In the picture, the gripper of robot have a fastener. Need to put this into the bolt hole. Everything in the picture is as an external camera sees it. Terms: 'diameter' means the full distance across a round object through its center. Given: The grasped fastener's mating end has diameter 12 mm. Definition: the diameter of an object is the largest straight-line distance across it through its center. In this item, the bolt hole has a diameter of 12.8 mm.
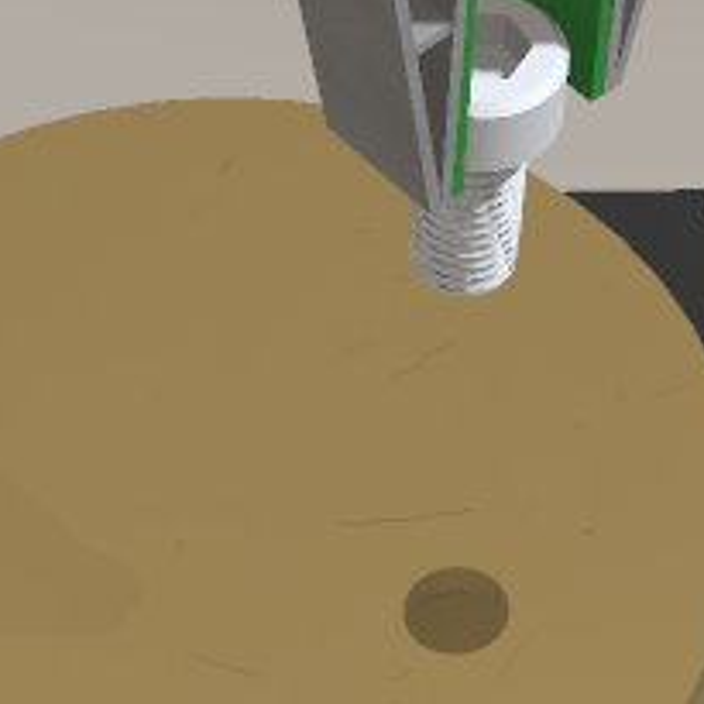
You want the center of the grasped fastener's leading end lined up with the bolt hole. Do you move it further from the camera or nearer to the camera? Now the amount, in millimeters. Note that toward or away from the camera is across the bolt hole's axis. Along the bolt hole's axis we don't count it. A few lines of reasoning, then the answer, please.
Tip at (463, 258), bolt hole at (456, 610)
Gap along the axis ≈ 68.1 mm
Pushed straight in, it lands at (448, 603)
Its miss has a component of 6.8 px further from the camera
Scale that way ≈ 6.83 px/mm
Offset = 6.8 / 6.83 = 1.0 mm
Answer: nearer, 1.0 mm
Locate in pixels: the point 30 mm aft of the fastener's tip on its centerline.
(479, 79)
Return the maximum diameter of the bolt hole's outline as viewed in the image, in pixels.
106 px
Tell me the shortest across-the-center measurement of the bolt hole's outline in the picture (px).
87 px
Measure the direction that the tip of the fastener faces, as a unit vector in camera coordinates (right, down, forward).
[-0.20, 0.70, 0.69]
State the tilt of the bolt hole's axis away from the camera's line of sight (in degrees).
34°
